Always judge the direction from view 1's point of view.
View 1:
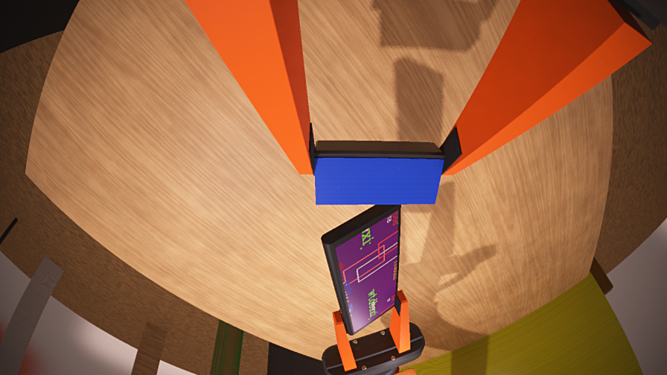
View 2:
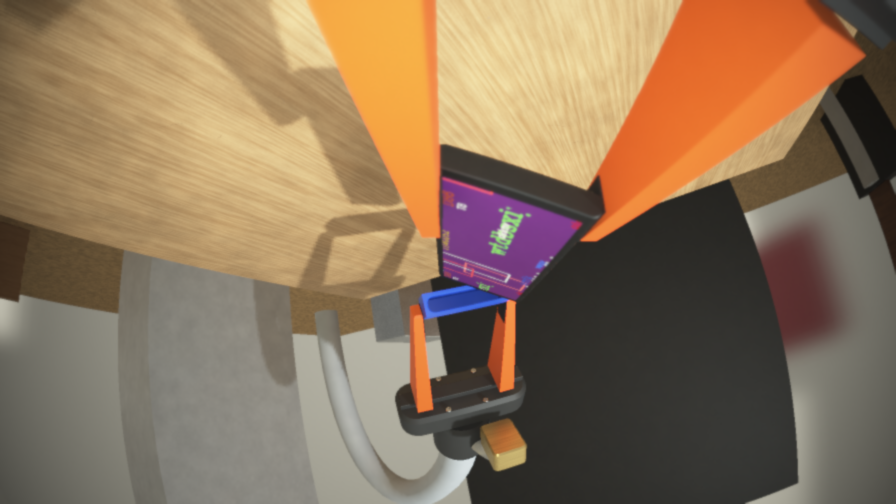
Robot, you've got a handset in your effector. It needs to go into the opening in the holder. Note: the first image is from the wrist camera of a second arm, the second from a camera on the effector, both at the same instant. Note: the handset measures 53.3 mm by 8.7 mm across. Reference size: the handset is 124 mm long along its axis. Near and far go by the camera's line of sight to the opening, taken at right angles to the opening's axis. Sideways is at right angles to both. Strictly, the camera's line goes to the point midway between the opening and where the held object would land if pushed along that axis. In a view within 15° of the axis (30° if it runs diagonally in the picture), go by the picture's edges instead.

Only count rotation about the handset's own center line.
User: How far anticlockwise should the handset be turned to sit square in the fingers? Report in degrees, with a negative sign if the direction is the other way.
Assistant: -19
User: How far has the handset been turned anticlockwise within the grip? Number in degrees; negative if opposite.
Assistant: 19
